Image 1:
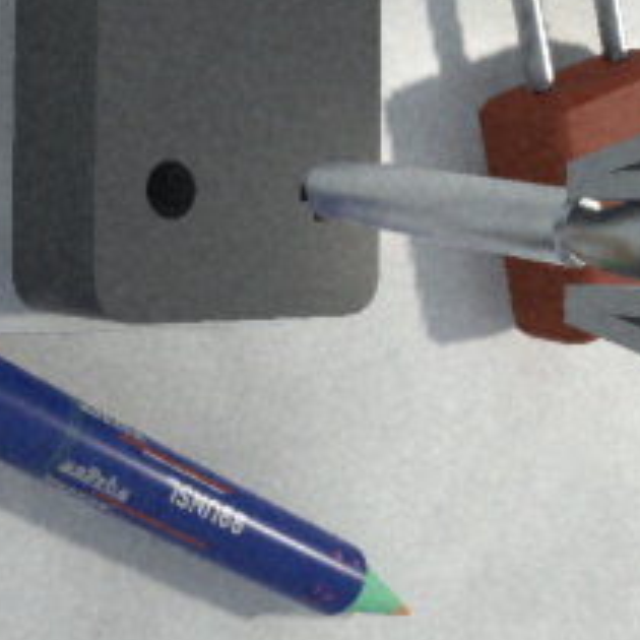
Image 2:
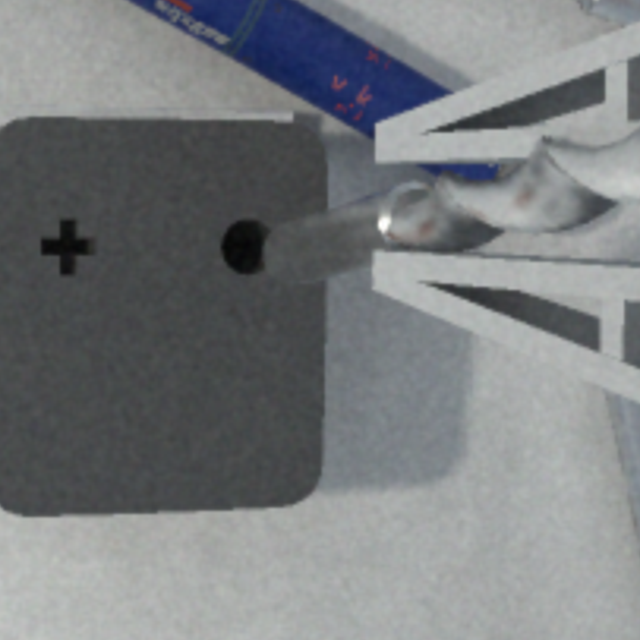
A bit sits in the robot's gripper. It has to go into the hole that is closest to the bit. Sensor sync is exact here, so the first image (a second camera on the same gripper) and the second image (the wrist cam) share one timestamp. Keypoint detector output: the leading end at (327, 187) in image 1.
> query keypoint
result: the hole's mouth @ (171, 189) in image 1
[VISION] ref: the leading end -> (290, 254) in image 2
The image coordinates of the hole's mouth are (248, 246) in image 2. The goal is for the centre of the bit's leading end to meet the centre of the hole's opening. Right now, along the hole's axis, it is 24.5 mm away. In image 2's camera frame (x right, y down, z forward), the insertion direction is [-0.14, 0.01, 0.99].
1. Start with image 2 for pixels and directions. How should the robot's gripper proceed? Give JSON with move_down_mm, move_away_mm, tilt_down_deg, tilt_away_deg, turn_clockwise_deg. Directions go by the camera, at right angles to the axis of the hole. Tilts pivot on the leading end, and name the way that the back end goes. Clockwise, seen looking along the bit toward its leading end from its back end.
{"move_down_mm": -0.3, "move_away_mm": 2.7, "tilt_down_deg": 7, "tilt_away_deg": 1, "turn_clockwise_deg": 0}

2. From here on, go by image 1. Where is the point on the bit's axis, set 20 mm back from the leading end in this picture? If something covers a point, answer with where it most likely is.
(469, 210)

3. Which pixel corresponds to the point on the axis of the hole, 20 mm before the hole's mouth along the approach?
(278, 186)

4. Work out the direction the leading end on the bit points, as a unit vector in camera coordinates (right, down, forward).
[-0.58, -0.12, 0.81]

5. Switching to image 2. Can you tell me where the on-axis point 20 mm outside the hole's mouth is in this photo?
(301, 253)

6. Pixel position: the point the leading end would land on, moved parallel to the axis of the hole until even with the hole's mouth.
(226, 246)

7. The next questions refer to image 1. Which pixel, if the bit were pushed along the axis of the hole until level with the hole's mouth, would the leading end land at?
(191, 190)
